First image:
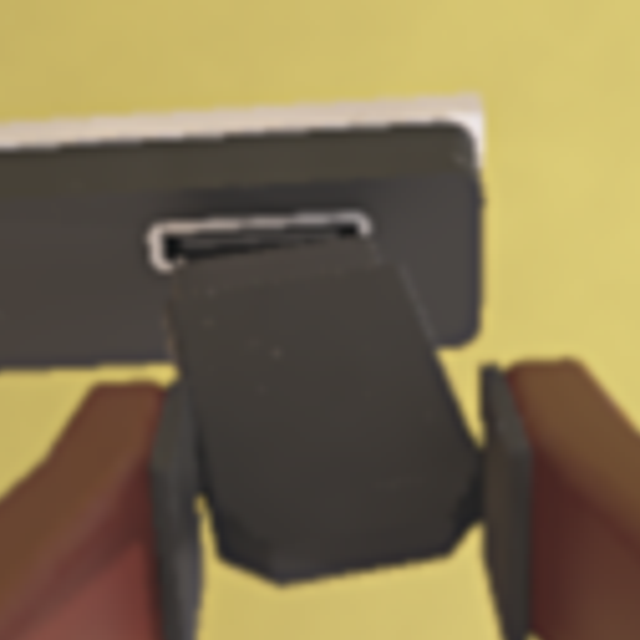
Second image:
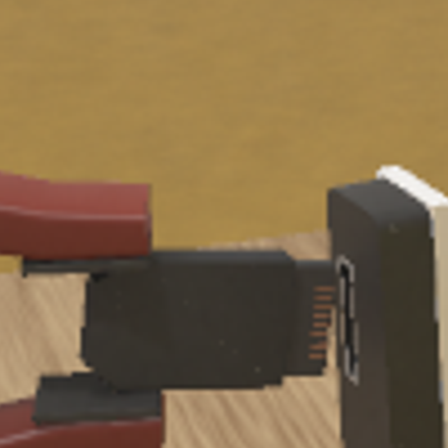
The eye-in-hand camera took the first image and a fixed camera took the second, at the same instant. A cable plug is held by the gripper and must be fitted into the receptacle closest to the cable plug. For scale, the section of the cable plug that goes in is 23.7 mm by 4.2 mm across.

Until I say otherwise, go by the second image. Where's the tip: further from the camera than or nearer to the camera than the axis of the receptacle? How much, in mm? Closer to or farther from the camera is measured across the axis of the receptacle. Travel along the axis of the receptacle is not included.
Nearer, 0.4 mm
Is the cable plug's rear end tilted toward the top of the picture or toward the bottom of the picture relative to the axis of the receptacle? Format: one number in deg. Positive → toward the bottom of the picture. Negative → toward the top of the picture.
-10
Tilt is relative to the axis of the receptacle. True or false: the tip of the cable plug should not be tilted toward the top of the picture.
False
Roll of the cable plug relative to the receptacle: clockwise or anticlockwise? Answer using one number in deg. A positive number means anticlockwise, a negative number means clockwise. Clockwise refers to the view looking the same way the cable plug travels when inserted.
0
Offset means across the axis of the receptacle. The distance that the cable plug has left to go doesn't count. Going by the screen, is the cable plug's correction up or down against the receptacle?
The correction is down on the screen.
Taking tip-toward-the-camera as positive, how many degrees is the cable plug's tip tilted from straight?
-2 degrees
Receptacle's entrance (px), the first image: (259, 242)
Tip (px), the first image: (270, 262)
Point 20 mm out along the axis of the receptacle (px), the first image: (259, 346)
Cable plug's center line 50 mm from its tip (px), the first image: (361, 546)
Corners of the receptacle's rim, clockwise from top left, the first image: (157, 231), (360, 220), (361, 252), (161, 263)
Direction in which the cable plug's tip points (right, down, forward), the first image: [-0.16, -0.63, 0.76]
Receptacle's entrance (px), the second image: (348, 319)
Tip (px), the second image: (327, 317)
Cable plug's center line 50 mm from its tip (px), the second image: (91, 319)
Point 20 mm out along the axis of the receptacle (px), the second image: (257, 338)
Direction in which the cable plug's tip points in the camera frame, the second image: [0.93, 0.02, 0.37]
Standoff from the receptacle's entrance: 4.5 mm
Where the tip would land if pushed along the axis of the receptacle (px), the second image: (348, 313)
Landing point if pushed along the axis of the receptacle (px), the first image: (270, 240)
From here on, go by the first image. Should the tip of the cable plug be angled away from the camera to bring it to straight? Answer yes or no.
no
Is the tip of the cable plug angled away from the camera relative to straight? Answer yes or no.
yes
